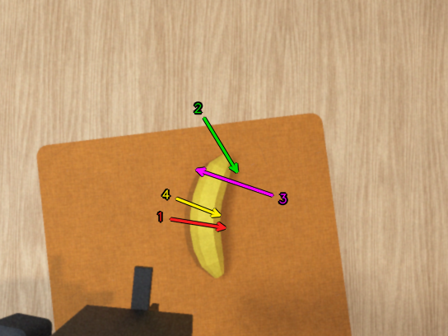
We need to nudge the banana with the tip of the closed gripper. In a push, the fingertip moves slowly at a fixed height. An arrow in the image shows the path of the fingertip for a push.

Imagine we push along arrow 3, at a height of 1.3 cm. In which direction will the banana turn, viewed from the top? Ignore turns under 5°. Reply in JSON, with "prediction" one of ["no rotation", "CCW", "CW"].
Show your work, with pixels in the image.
The push goes from (272, 195) to (197, 169).
In the image, it goes mostly left.
The center of mass is at (209, 214).
The push's line passes above the center of mass.
Pushing left, above the center of mass, turns it counterclockwise.
Answer: {"prediction": "CCW"}
